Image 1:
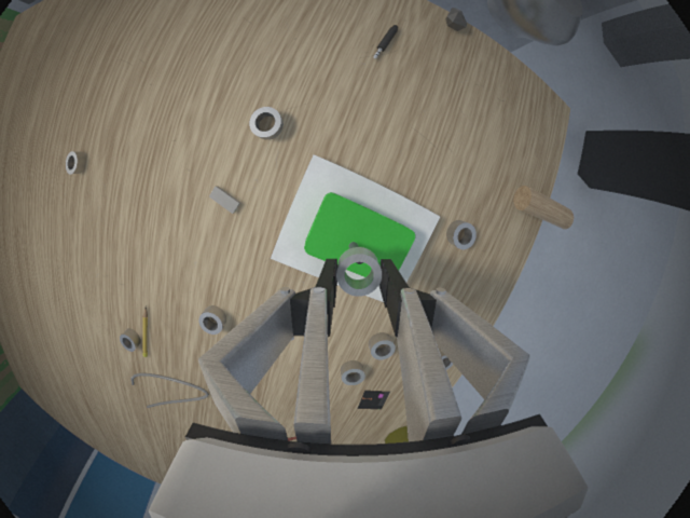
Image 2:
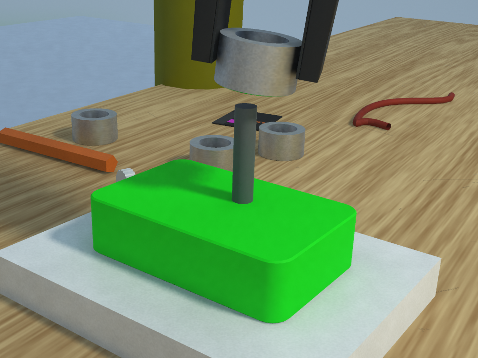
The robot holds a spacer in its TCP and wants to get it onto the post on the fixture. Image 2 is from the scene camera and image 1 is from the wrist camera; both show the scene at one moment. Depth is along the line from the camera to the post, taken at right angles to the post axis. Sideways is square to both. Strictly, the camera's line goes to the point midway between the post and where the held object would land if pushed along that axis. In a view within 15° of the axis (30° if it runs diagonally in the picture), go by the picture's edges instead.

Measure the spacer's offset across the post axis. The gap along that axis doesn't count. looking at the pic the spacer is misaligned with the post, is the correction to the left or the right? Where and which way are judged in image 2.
to the left
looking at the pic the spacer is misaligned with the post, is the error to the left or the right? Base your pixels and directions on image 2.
to the right
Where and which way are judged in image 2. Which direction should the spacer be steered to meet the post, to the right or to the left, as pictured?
It should be steered to the left.
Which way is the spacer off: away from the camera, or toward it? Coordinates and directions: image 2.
away
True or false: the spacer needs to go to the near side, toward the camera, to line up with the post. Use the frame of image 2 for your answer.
True
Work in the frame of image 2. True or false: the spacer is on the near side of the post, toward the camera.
False
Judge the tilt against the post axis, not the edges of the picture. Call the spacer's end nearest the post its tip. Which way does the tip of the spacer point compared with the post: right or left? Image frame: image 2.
Left
